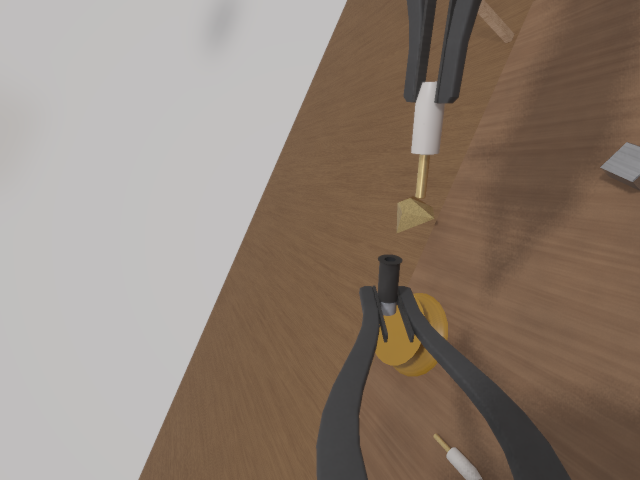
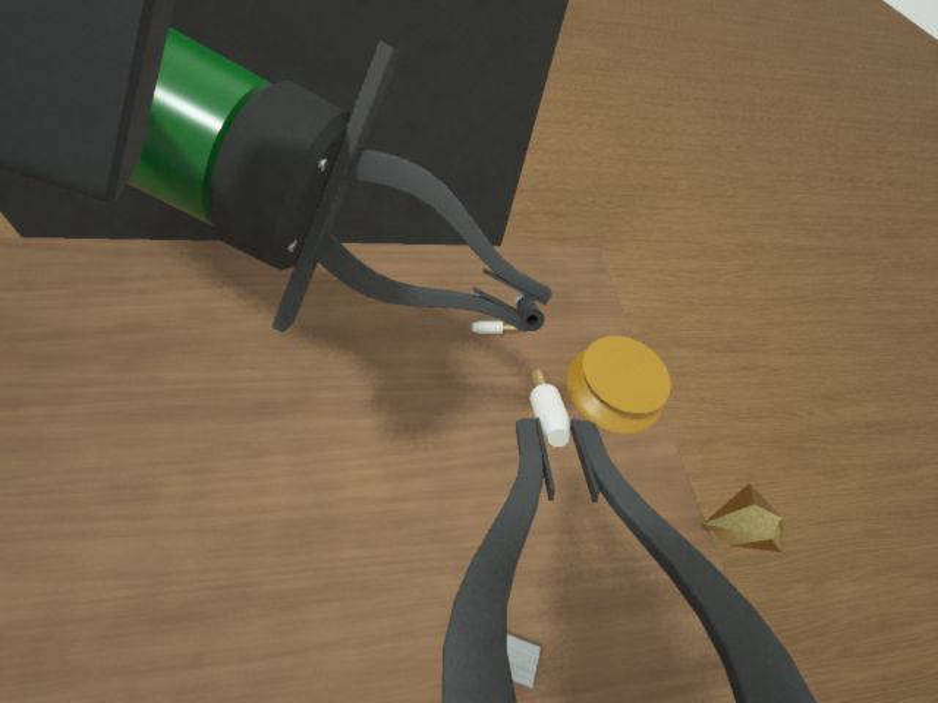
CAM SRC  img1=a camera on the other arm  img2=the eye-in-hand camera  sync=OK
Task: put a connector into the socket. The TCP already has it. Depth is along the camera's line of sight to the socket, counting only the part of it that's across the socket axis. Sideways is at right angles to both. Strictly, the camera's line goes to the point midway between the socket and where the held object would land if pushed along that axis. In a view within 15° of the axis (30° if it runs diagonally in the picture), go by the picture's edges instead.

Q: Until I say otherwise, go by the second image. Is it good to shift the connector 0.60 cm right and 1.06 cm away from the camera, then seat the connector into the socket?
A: No. That move goes the wrong way. Move the connector 0.60 cm right and 1.06 cm towards the camera. Then slide it straight in.
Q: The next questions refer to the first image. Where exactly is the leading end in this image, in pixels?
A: (420, 198)
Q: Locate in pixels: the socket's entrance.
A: (390, 259)
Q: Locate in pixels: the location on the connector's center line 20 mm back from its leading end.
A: (425, 147)
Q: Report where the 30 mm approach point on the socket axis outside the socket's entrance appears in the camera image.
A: (395, 189)
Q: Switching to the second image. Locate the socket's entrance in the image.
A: (532, 320)
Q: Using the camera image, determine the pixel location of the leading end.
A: (536, 373)
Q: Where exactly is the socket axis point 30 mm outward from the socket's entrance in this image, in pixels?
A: (544, 350)
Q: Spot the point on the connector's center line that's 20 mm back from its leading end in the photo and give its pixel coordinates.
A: (545, 400)
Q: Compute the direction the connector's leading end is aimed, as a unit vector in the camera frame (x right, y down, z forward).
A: [-0.04, -0.43, 0.90]
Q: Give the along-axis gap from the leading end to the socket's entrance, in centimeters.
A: 2.54
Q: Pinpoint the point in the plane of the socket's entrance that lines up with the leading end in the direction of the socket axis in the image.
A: (527, 345)
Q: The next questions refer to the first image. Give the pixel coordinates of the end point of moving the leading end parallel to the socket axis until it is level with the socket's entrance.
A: (414, 255)
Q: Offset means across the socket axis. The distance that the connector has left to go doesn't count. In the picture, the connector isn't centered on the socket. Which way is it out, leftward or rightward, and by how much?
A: Rightward, 10.0 mm
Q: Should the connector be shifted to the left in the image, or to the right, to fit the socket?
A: It should be shifted to the left.
